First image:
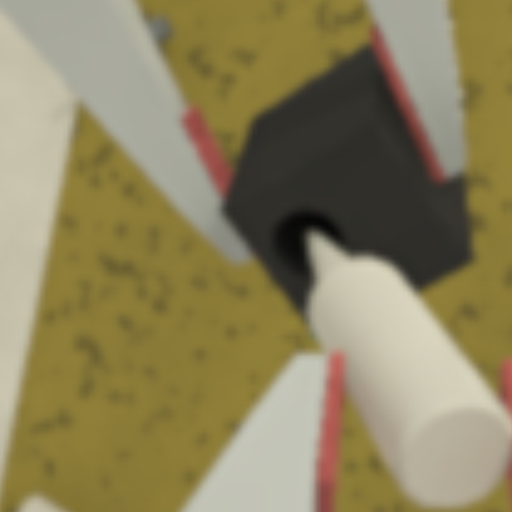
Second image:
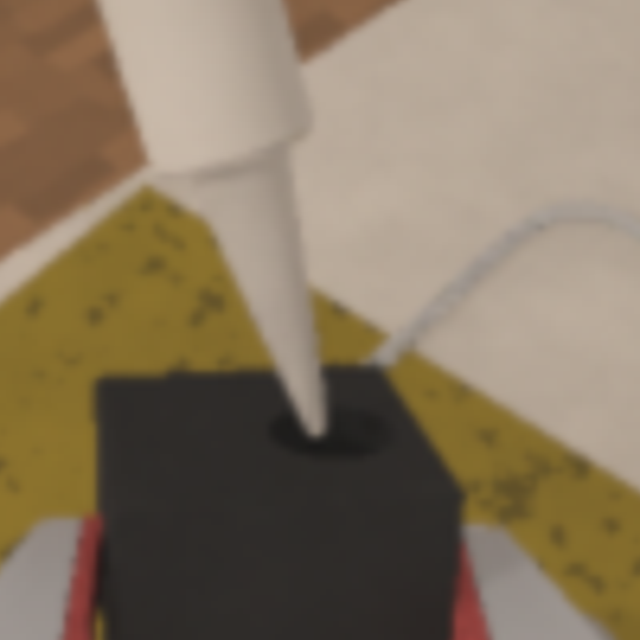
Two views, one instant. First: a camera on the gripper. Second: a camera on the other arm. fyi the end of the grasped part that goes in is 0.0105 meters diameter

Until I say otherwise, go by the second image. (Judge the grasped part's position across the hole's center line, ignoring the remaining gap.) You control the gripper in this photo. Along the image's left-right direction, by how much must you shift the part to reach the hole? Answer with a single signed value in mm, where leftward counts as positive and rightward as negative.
-1.5 mm

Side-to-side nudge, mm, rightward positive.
1.5 mm

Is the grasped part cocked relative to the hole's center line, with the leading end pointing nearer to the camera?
yes

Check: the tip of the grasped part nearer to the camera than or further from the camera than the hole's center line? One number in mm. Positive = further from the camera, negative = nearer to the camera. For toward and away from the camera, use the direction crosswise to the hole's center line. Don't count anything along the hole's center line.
-1.0

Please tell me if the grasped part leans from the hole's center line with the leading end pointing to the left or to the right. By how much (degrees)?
right, 18°
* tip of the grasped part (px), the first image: (312, 237)
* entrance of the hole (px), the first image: (307, 243)
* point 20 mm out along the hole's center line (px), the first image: (298, 293)
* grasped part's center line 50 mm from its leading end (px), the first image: (395, 362)
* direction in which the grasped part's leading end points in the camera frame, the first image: [-0.25, -0.42, 0.87]
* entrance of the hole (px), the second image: (332, 431)
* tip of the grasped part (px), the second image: (318, 430)
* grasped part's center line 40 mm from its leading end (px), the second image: (204, 47)
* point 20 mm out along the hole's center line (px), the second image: (340, 245)
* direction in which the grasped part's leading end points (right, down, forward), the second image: [0.30, 0.90, 0.33]
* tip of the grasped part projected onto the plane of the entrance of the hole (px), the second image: (318, 434)
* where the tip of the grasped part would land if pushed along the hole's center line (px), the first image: (313, 236)
